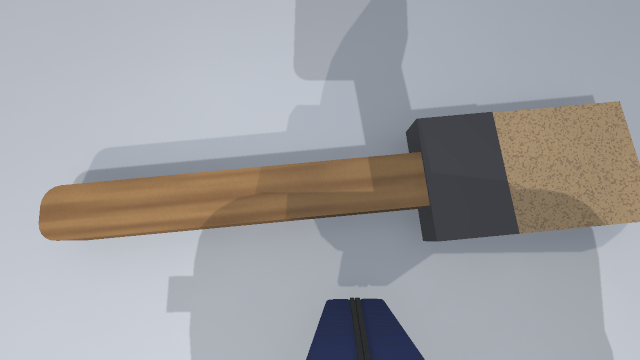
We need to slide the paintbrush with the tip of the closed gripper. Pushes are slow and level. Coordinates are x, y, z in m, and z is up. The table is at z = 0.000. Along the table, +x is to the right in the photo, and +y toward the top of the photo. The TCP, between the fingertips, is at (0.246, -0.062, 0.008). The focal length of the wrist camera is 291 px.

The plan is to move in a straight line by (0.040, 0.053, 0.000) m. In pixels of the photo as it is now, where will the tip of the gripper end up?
(466, 146)

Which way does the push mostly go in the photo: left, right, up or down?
up

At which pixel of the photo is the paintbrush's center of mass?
(395, 183)

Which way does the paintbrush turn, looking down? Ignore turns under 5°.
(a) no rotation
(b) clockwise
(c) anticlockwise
c

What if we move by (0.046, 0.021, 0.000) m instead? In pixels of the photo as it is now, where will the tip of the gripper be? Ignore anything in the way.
(493, 239)

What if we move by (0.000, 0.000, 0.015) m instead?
(359, 319)
